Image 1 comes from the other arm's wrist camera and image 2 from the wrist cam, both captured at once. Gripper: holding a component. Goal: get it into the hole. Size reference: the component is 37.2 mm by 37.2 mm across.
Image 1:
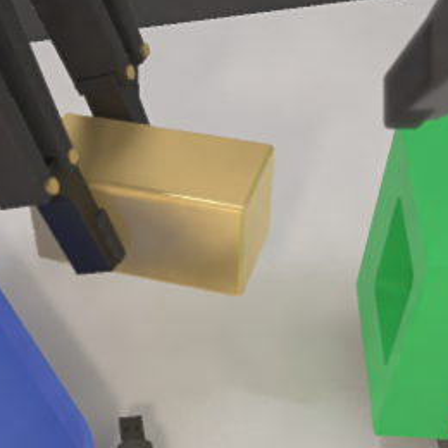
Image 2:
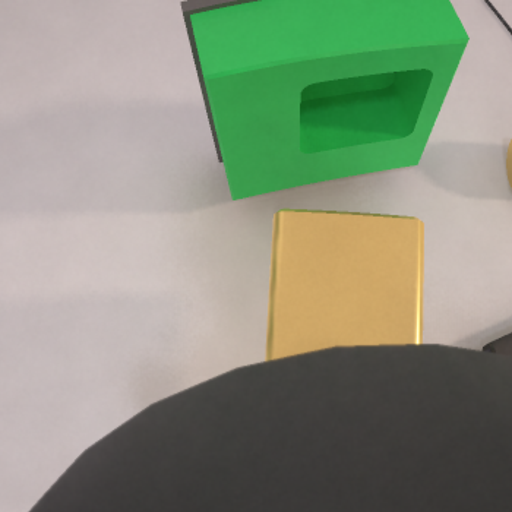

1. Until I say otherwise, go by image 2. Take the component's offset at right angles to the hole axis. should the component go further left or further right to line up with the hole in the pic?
further right
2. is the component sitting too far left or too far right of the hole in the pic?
too far left
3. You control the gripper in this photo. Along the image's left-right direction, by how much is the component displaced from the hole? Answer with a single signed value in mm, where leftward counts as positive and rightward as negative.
+16 mm
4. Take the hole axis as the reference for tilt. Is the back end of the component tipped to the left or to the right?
left
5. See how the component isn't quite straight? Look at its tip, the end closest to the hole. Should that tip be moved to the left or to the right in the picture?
Left
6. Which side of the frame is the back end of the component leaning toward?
Left
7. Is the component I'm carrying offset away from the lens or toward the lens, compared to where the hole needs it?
It's offset toward the lens.
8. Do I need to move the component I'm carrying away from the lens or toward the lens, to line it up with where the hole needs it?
I need to move it away from the lens.
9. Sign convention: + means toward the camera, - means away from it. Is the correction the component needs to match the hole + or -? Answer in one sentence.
The correction is -.
